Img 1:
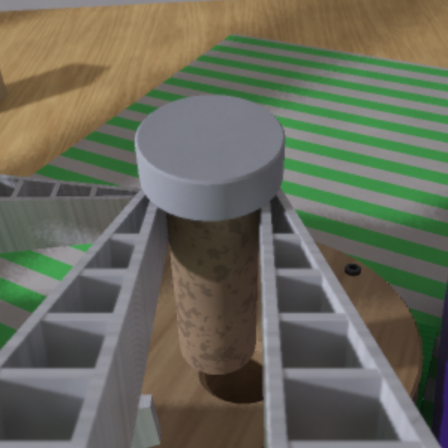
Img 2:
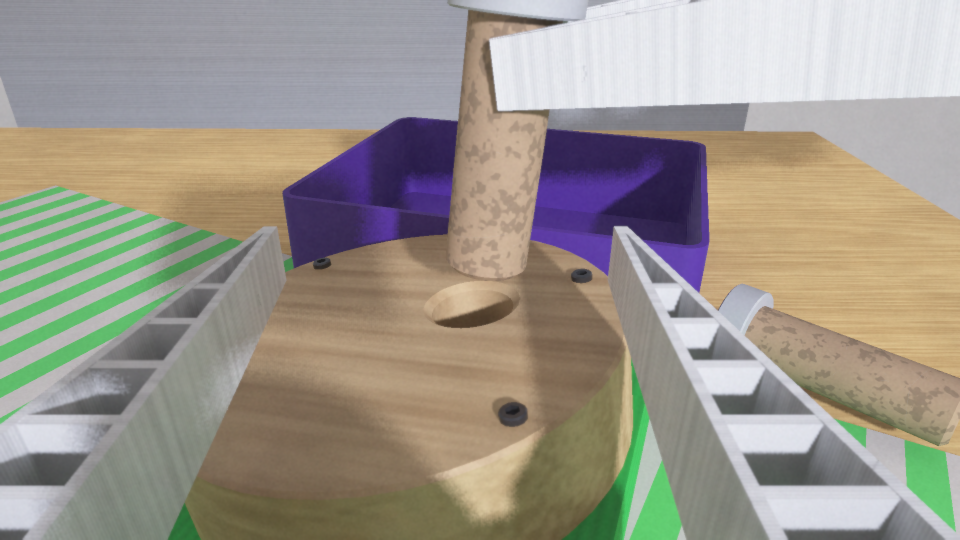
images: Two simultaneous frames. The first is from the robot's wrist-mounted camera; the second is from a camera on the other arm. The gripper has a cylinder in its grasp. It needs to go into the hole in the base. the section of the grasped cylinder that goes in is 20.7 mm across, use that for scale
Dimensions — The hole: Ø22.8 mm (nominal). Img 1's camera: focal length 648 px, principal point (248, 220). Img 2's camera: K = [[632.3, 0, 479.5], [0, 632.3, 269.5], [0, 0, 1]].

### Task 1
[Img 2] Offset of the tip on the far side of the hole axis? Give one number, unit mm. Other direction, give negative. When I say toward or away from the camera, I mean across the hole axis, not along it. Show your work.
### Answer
Img 2: tip at (485, 266), hole at (471, 302)
Img 1: tip at (218, 345), hole at (244, 369)
Let g be the gap along the axis, d the offset away from img 2's camera, and s the offset to the right in img 2
s ≈ 5.0 mm
In img 2 it looks 8.7 mm out along the axis: 0.88 g + 0.47 d - 0.01 s = 8.7
In img 1 it looks -7.1 mm across the axis (right is positive): 1.0 d + 0.06 s = -7.1
Solving: g = 13.9 mm, d = -7.4 mm
Final answer: -7.4

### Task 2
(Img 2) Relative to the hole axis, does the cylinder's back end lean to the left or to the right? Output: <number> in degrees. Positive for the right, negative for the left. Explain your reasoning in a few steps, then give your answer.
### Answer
Tip at (485, 266)
50 mm back along its center line: (509, 63)
If it were straight, that would be at (456, 64)
The difference has a component of 52.5 px to the right
At about 4.48 px/mm, that's 52.5 / 4.48 = 11.7 mm
Its back end leans asin(11.7 / 50) = 14° that way, so its tip points to the left
Final answer: 14

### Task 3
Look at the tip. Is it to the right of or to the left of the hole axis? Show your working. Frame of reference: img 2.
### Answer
Tip at (485, 266), hole at (471, 302)
Gap along the axis ≈ 13.8 mm
Pushed straight in, it lands at (491, 313)
Its miss has a component of 18.5 px to the right
Scale that way ≈ 3.69 px/mm
Offset = 18.5 / 3.69 = 5.0 mm
Final answer: right
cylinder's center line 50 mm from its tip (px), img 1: (213, 211)
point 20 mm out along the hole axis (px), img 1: (243, 315)
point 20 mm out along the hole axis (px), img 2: (461, 236)
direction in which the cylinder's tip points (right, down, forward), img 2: [-0.11, 0.90, 0.41]
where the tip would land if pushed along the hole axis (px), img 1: (219, 383)

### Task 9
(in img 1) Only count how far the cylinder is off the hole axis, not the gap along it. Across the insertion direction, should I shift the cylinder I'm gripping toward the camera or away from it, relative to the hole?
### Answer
I should shift it away from the camera.

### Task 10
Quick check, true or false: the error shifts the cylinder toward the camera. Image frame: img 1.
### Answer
True
